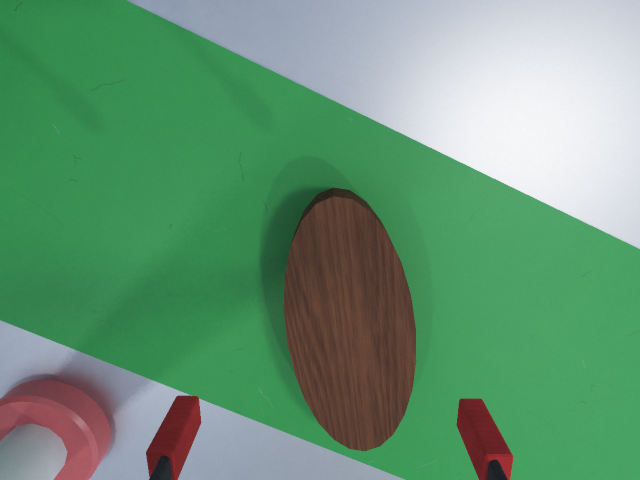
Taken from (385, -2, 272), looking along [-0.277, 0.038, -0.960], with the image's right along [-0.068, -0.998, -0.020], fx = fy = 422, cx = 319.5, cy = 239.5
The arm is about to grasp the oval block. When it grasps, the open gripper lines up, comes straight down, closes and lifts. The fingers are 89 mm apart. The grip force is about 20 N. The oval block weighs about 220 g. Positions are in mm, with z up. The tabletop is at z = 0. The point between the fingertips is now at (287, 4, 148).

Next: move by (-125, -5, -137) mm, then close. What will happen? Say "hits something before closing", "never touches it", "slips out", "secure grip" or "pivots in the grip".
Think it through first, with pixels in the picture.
Open fingertips: (285, 429) and (405, 431)
Their height above the table: 12 mm
Way in: clear.
The fingers overlap it by 21 mm from their tips.
They meet a corner or a slope.
That's too steep for friction to hold.
Answer: slips out

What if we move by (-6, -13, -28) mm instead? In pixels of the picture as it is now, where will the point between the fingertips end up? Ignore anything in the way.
(361, 376)

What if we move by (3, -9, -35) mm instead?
(349, 349)

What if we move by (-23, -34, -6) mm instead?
(423, 447)

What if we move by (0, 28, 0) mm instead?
(248, 414)

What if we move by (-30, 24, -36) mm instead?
(280, 416)

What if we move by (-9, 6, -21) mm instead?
(315, 395)

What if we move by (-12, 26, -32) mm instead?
(270, 387)
